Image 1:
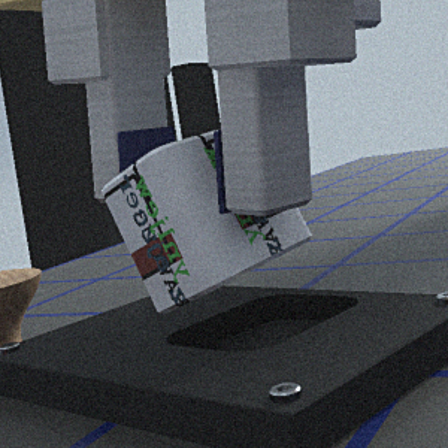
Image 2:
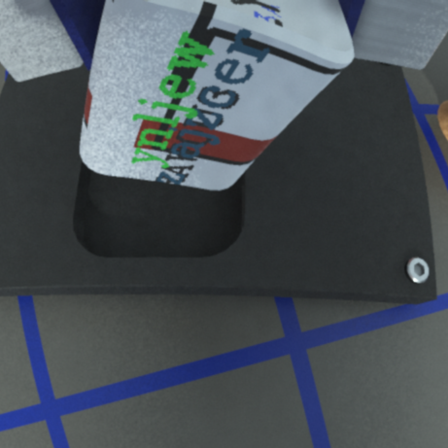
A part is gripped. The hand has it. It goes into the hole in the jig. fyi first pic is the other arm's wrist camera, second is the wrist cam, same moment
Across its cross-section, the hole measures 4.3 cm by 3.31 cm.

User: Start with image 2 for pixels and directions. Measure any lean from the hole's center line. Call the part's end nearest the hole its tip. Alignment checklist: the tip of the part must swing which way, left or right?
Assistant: right
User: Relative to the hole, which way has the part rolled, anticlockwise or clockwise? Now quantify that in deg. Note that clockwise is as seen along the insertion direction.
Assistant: anticlockwise, 1°
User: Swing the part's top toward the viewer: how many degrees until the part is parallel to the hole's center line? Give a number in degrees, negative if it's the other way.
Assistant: 1
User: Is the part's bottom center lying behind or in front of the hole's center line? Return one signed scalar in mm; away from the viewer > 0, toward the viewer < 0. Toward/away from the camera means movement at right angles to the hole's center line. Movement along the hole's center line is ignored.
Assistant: 4.4
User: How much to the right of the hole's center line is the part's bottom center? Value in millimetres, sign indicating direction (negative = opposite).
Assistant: 2.4
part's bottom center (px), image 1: (238, 276)
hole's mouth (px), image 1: (264, 319)
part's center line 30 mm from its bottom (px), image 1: (183, 162)
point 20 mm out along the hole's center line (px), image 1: (251, 236)
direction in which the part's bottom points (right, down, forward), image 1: [0.44, 0.89, -0.13]
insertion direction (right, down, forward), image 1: [0.15, 0.99, 0.03]
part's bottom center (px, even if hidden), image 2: (166, 101)
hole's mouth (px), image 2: (161, 155)
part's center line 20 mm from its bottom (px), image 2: (207, 16)
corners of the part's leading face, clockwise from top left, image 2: (114, 34), (229, 59), (230, 191), (81, 170)
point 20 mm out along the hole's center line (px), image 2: (150, 92)
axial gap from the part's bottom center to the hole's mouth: 11.5 mm
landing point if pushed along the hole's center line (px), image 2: (170, 135)
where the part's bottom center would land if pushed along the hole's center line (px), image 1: (246, 324)
